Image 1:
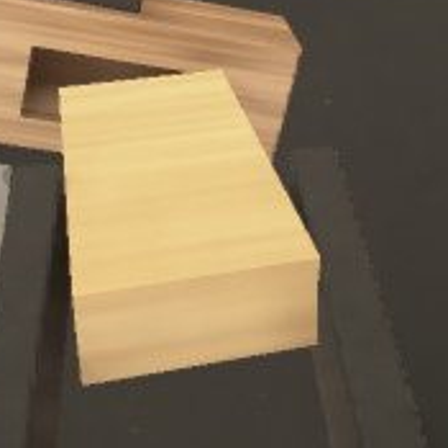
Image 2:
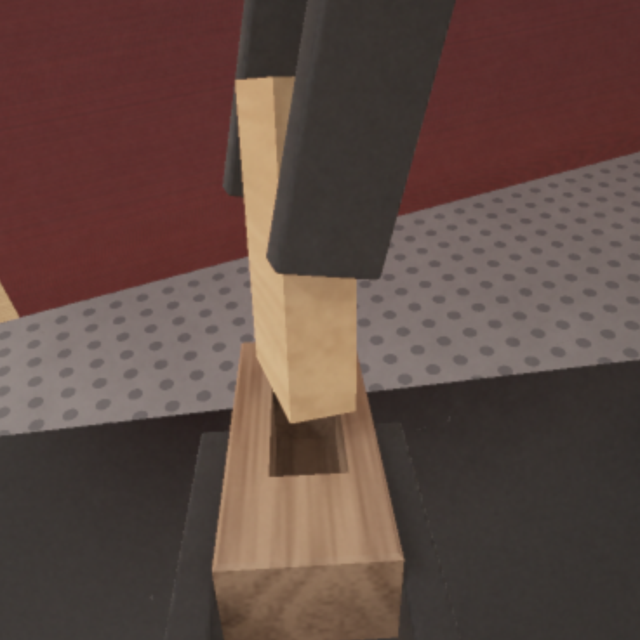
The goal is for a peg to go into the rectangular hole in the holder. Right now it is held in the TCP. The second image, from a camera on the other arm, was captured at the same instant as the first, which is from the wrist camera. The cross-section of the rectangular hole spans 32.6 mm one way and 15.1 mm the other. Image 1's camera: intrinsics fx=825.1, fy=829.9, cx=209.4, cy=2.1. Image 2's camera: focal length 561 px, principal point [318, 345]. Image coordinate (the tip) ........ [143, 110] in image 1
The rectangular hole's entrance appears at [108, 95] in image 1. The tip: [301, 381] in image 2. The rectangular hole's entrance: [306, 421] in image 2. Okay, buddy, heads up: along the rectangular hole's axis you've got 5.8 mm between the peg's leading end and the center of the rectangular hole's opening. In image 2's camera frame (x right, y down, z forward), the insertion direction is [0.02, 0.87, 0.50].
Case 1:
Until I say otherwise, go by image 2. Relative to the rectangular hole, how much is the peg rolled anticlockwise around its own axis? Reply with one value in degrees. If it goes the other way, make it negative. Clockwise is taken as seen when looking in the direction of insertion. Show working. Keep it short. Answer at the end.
Across its tip, its midline runs from [271, 386] to [330, 376]
Matched to the rectangular hole, that would run from [270, 382] to [332, 379]
So it's rolled about 15° anticlockwise
=> 15

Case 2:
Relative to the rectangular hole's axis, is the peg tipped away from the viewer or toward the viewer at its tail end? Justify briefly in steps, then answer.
If it were straight, the peg would be seen about 56° from end-on
It's seen about 61° from end-on
Its tail end leans 61 - 56 = 5° away from the viewer, so its tip points toward the viewer
=> away

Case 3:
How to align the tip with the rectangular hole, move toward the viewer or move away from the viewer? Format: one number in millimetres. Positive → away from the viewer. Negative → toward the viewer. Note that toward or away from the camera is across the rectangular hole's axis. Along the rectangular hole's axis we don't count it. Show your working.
Image 2: tip at [301, 381], rectangular hole at [306, 421]
Image 1: tip at [143, 110], rectangular hole at [108, 95]
Let g be the gap along the axis, d the offset away from image 2's camera, and s the offset to the right in image 2
s ≈ -0.6 mm
In image 2 it looks 8.7 mm out along the axis: 0.79 g + 0.61 d = 8.7
In image 1 it looks 6.6 mm across the axis (right is positive): 0.98 d - 0.18 s = 6.6
Solving: g = 5.9 mm, d = 6.6 mm
=> -6.6

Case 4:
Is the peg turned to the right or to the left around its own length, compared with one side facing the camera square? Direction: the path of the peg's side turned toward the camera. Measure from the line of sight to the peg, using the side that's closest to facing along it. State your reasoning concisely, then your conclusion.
Across its tip, its midline runs from [271, 386] to [330, 376]
Square to the camera, that would run from [270, 382] to [332, 380]
So it's rolled about 15° to the right
=> right
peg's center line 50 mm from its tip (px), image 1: [188, 273]
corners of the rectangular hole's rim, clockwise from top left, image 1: [31, 45], [197, 73], [181, 141], [19, 117]
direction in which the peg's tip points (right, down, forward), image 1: [-0.20, -0.32, 0.93]
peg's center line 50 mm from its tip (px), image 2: [291, 137]
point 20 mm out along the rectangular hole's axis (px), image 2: [302, 339]
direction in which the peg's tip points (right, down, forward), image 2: [0.02, 0.91, 0.42]
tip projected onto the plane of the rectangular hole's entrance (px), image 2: [302, 403]
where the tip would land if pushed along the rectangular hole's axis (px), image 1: [142, 98]
